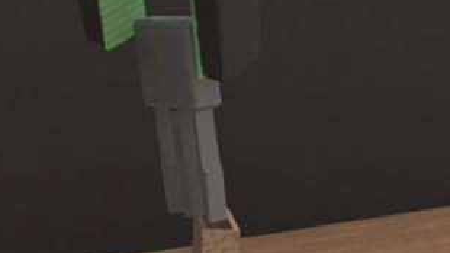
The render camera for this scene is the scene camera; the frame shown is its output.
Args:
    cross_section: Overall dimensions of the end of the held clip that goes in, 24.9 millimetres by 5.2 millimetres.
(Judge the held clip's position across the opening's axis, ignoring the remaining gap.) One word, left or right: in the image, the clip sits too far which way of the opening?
left
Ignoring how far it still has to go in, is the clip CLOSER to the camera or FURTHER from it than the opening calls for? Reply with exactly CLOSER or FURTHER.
CLOSER
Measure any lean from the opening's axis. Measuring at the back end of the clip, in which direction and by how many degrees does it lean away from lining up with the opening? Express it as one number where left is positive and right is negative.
+10°
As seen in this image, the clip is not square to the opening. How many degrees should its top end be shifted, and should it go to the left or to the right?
10 degrees, to the right
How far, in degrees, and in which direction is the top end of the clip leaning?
10° to the left
